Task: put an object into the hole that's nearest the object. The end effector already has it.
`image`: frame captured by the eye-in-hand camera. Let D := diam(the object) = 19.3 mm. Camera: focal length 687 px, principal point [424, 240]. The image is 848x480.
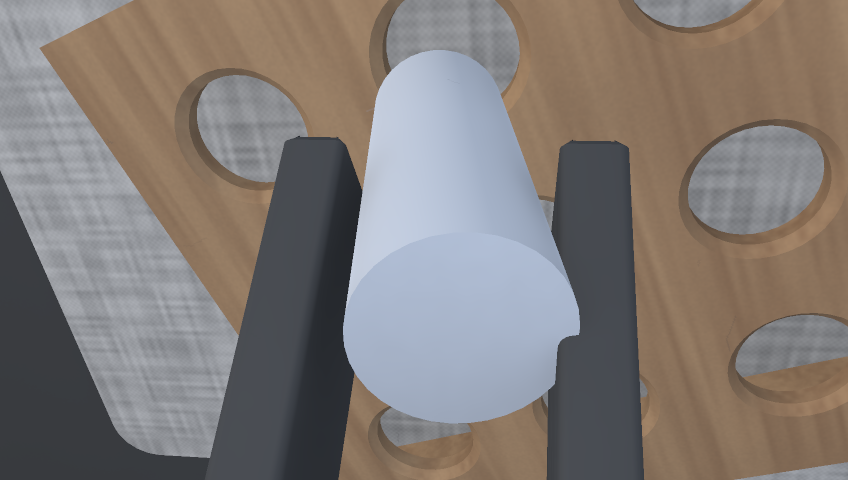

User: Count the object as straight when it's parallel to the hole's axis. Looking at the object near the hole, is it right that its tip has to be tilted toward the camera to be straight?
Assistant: Yes
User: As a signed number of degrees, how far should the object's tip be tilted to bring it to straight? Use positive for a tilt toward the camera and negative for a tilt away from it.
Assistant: +5°
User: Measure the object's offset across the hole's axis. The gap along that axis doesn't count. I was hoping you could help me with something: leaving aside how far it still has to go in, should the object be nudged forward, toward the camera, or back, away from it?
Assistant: forward
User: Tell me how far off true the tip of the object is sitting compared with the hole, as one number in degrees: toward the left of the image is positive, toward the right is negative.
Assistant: 8°
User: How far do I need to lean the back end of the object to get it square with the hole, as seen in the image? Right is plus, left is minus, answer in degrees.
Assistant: -8°
